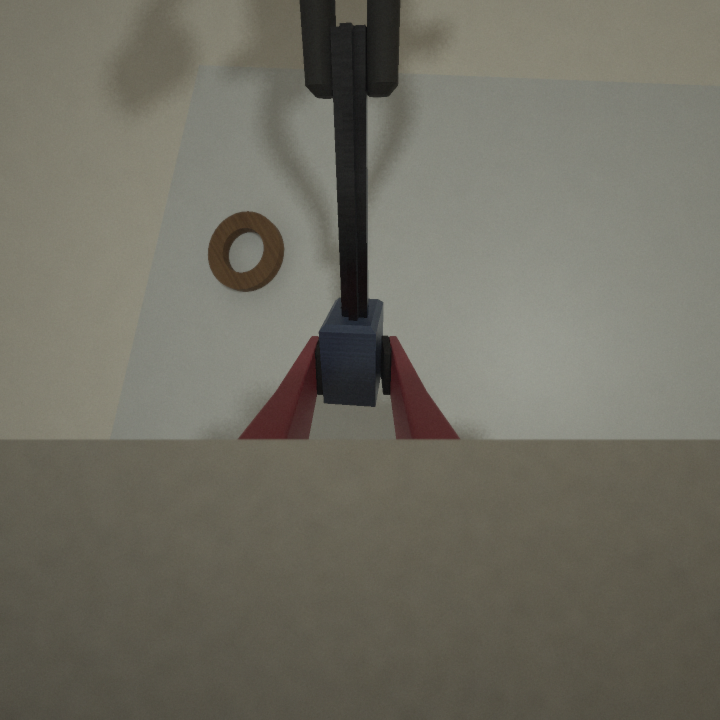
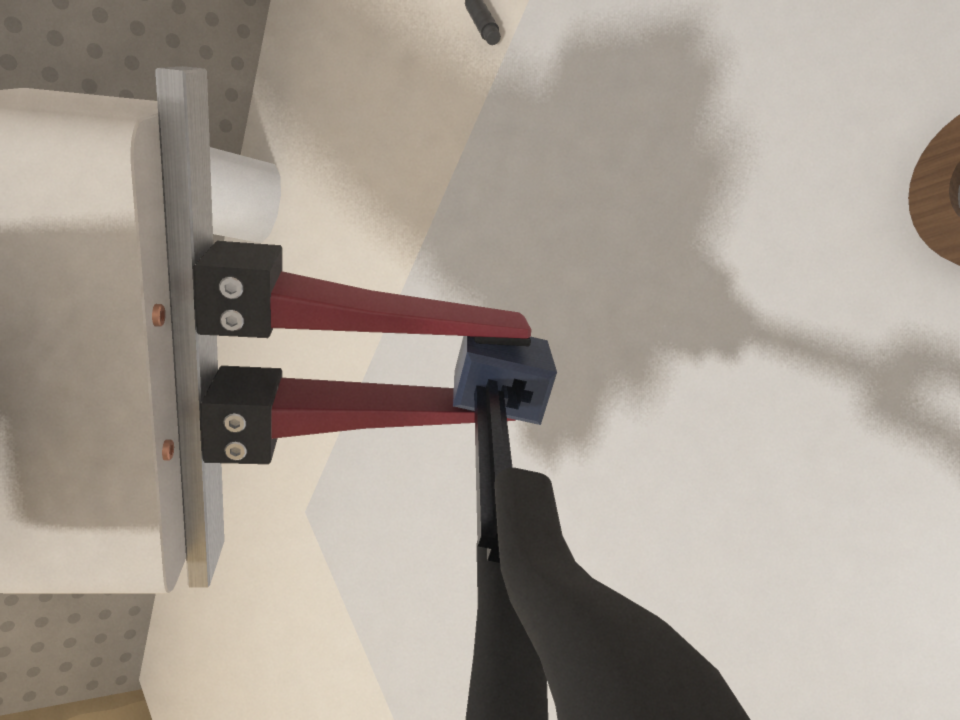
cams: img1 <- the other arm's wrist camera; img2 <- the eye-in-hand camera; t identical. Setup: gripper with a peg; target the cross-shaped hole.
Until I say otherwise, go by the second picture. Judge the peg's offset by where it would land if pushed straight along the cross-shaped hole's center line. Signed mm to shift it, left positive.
-7 mm

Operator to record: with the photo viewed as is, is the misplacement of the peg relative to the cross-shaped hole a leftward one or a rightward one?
Leftward

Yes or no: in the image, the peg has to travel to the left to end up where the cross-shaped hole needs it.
No

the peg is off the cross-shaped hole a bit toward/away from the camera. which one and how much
toward, 1 mm

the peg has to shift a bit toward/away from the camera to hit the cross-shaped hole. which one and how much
away, 1 mm

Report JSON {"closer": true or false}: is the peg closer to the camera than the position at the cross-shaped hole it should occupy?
{"closer": true}
